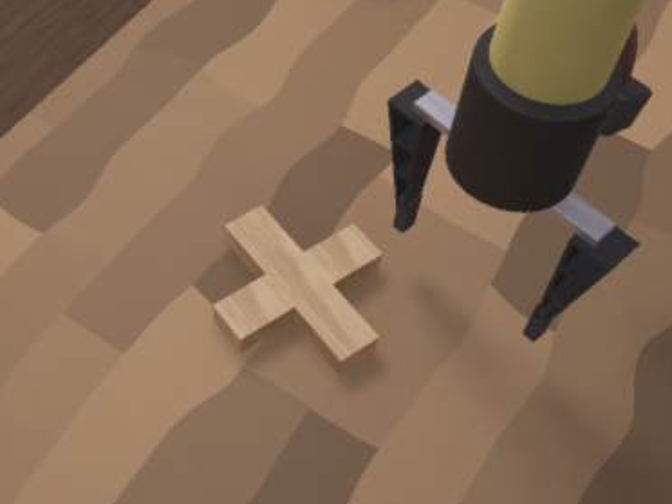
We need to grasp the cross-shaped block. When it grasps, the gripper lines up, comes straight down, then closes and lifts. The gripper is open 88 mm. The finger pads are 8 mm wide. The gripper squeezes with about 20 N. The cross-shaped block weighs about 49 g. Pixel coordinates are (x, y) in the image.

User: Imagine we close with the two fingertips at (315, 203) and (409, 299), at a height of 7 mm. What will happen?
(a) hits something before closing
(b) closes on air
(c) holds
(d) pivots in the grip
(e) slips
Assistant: c
